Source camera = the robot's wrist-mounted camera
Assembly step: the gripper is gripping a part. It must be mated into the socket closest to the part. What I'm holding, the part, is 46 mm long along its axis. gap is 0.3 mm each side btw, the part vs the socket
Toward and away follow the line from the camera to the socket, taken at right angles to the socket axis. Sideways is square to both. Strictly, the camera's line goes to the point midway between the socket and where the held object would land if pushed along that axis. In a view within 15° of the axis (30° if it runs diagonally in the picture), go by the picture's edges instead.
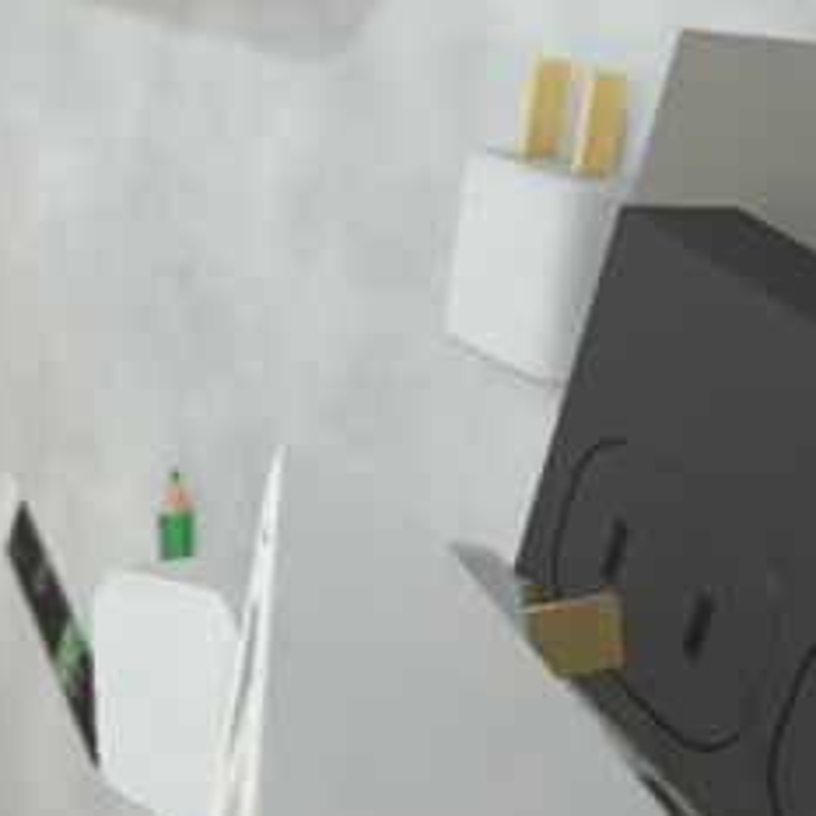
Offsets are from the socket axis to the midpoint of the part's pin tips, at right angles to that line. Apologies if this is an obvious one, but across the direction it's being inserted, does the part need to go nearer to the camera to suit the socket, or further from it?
nearer
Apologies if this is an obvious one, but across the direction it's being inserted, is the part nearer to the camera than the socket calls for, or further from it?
further
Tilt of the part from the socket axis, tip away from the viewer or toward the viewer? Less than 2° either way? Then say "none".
none
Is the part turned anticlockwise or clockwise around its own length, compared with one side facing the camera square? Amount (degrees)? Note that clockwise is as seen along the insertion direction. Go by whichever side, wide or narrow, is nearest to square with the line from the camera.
14° clockwise
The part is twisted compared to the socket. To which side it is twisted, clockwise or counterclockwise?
Counterclockwise
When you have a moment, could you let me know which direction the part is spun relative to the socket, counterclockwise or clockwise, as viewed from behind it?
Counterclockwise
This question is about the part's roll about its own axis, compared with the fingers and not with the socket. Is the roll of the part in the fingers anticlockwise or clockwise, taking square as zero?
anticlockwise
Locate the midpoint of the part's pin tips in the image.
(574, 619)
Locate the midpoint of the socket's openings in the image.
(655, 588)
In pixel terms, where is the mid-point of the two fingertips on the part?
(272, 645)
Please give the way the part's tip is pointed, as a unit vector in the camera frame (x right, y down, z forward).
[0.86, 0.03, 0.51]
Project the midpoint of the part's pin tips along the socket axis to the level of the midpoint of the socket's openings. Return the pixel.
(650, 607)
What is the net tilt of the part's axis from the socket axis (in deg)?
2
